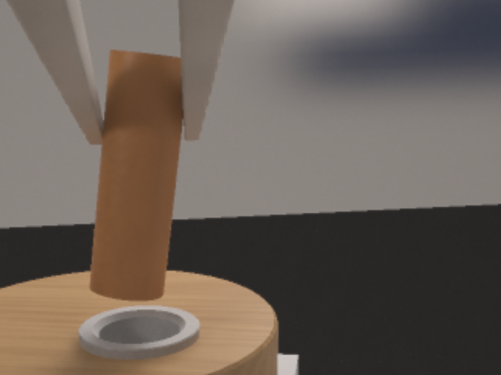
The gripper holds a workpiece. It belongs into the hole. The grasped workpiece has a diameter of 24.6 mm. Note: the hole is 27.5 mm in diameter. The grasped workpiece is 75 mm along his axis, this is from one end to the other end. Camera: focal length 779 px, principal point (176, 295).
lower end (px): (126, 290)
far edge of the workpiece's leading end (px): (125, 281)
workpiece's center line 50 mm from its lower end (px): (141, 137)
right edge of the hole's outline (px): (179, 322)
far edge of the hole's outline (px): (137, 311)
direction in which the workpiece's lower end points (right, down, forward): [-0.11, 0.96, 0.26]
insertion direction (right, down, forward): [0.05, 0.94, 0.33]
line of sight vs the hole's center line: 69°
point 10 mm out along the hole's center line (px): (137, 297)
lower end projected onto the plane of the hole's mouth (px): (129, 326)
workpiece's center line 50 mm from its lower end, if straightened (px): (115, 137)
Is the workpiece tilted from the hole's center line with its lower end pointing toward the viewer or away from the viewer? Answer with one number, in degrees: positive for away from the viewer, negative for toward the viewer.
-3
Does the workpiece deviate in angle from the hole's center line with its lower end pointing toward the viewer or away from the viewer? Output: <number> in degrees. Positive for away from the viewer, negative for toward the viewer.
-3
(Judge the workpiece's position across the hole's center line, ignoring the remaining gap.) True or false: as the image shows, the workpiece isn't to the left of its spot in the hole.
False
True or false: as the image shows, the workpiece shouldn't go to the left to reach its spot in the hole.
True
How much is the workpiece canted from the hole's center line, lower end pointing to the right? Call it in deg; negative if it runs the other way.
-9
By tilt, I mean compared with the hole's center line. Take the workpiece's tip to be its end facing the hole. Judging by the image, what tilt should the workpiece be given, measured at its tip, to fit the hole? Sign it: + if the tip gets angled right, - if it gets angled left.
9°
